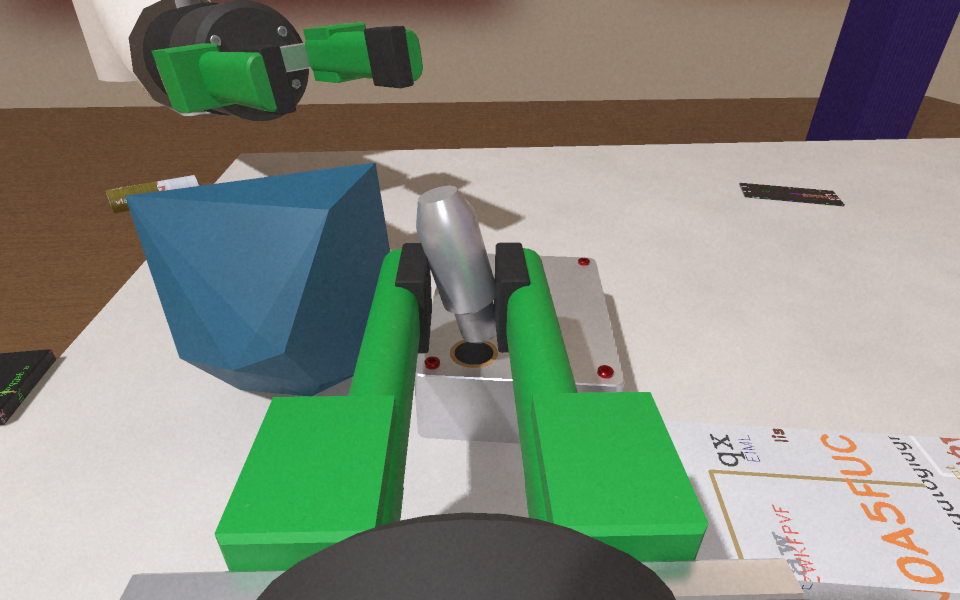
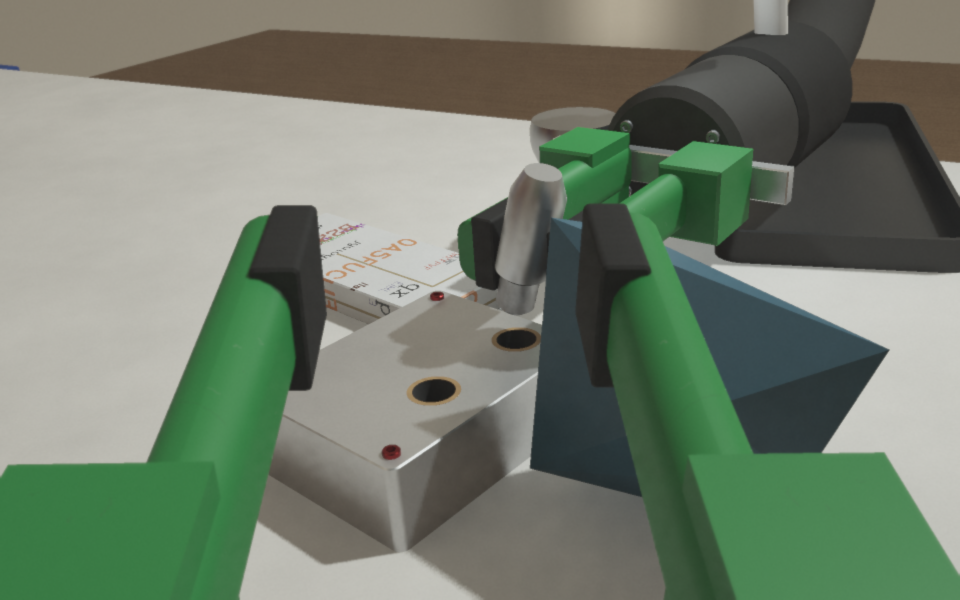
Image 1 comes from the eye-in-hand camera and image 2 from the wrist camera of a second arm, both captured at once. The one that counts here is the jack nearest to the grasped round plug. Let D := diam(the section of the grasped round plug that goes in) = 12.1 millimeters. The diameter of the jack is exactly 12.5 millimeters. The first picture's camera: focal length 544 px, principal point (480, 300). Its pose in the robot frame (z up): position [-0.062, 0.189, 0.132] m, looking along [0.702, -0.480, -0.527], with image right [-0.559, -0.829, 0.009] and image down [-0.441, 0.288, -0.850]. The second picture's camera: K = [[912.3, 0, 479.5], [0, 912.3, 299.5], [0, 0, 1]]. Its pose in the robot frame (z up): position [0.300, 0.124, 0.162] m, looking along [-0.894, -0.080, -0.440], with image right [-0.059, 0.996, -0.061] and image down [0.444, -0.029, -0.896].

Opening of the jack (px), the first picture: (473, 352)
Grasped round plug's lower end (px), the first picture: (482, 334)
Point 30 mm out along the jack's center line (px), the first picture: (474, 270)
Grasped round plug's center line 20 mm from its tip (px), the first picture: (464, 280)
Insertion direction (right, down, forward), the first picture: [-0.01, 0.85, 0.53]
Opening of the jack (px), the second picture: (516, 339)
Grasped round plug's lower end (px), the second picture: (514, 307)
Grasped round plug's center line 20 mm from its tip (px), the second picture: (525, 252)
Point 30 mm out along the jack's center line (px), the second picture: (511, 249)
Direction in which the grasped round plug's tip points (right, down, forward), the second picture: [-0.15, 0.81, 0.57]
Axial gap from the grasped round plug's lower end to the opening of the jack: 9.1 mm
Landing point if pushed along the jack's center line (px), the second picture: (515, 333)
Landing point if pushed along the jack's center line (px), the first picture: (481, 358)

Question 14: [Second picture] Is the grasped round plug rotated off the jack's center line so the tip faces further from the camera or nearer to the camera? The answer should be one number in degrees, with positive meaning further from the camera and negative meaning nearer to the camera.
9

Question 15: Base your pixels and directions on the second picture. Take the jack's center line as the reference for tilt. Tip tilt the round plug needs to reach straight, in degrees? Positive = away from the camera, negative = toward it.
-9°

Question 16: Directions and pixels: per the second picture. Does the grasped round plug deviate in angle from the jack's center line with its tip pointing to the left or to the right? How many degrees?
12° left

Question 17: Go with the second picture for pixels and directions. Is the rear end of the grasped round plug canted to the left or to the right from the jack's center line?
Right

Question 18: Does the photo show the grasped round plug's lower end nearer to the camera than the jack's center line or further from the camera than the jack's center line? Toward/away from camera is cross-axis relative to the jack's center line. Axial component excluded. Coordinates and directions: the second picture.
Further

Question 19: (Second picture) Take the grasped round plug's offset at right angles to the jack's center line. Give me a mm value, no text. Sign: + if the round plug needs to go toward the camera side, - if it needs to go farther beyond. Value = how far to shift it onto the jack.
3.9

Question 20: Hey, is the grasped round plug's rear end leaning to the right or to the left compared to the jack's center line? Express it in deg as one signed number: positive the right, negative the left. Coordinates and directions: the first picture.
-15

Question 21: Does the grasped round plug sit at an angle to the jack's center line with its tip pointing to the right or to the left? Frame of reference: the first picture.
Right
